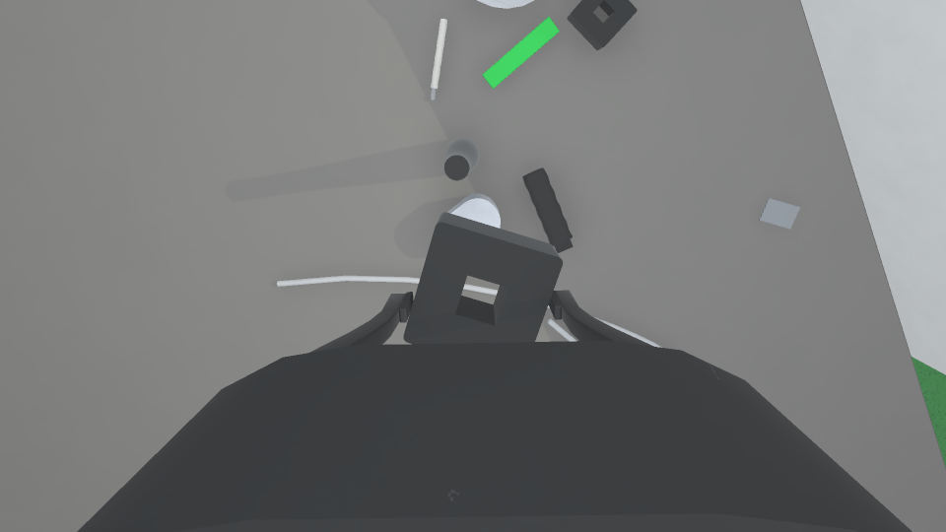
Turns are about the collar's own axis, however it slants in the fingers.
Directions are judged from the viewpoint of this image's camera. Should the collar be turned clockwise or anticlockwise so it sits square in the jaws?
Anticlockwise
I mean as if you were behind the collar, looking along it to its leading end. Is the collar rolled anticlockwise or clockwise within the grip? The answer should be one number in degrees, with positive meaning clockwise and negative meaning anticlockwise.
18
